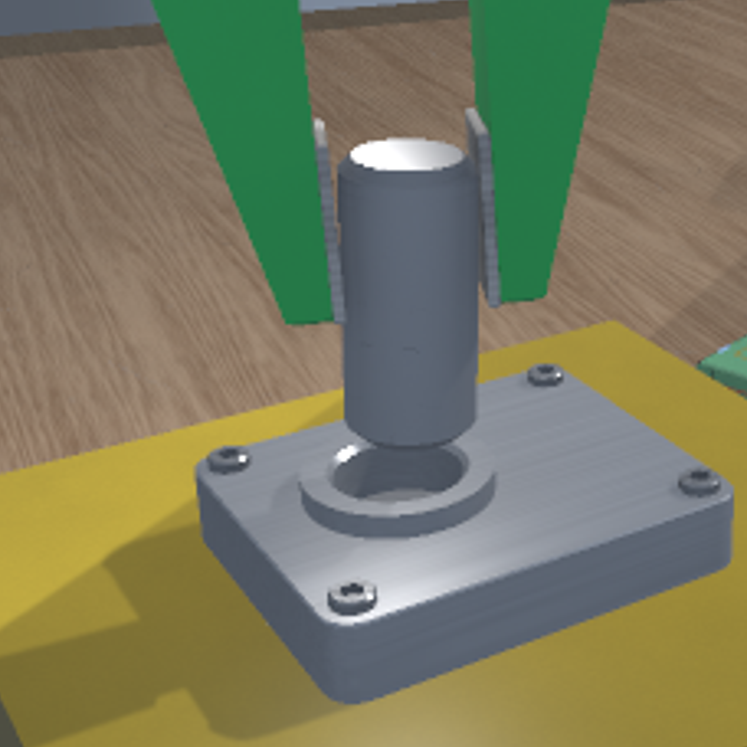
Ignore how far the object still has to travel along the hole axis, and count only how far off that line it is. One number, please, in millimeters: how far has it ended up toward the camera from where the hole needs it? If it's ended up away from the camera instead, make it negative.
+6.7 mm
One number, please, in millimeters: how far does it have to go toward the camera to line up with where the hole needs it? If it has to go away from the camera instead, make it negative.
-6.7 mm
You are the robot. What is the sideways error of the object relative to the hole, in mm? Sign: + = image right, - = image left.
+2.4 mm
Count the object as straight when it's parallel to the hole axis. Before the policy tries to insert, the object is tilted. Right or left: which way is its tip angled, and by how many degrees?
Left, 2 degrees
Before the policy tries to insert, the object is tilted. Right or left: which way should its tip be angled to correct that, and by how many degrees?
Right, 2 degrees
